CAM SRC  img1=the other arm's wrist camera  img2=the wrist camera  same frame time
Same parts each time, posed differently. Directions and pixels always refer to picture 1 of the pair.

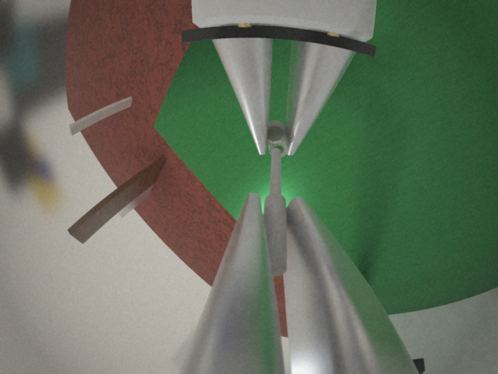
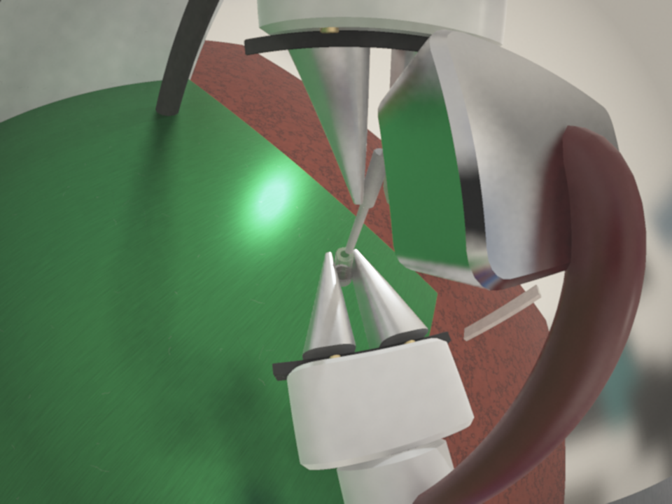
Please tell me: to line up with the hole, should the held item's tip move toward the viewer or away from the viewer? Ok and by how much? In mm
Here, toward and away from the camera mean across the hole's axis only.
1 mm away

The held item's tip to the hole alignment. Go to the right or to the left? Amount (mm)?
2 mm right
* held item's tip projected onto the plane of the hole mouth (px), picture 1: (275, 148)

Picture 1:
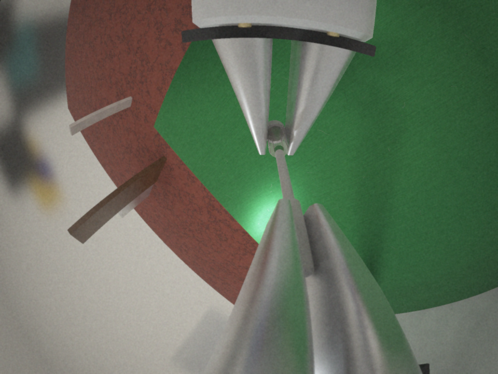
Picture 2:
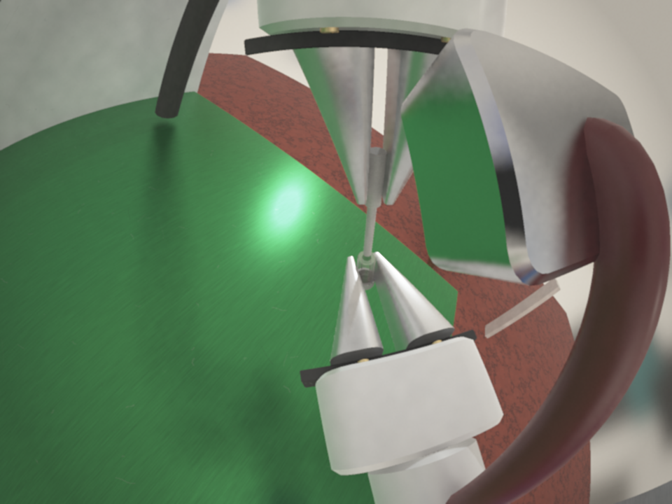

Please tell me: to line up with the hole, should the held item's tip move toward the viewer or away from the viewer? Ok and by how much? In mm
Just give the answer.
0 mm

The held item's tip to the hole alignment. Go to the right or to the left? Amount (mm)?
0 mm
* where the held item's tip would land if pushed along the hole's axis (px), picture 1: (278, 150)

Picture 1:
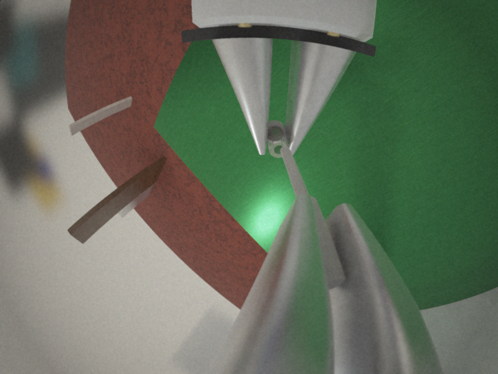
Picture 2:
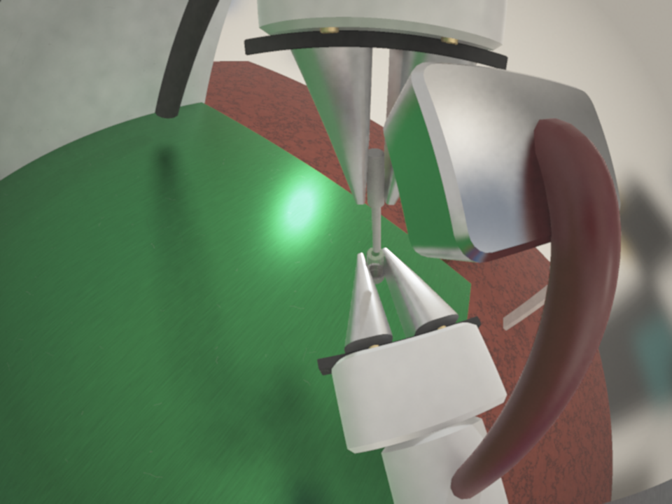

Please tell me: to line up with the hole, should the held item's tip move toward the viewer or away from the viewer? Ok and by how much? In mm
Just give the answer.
5 mm away

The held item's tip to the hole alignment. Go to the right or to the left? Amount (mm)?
3 mm left
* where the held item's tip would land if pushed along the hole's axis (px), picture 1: (282, 139)

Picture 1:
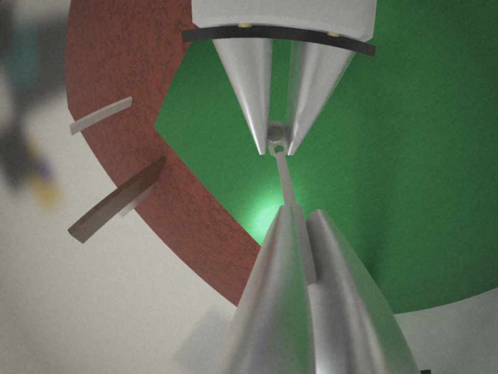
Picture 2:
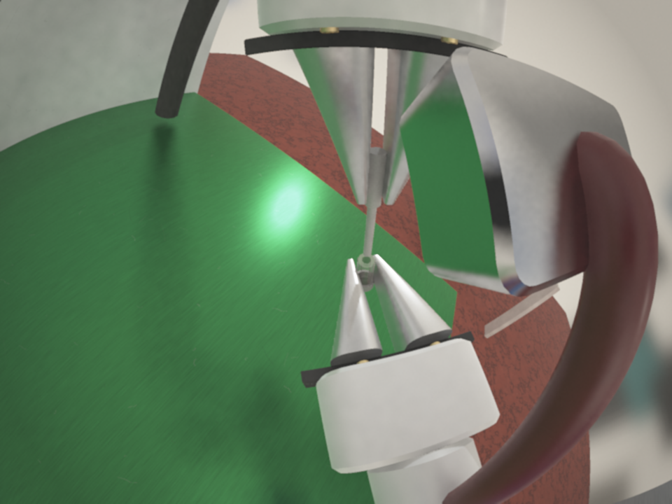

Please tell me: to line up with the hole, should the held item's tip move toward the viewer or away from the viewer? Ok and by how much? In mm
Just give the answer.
0 mm

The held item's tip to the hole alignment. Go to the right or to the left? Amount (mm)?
0 mm
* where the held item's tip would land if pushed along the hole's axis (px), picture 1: (278, 149)
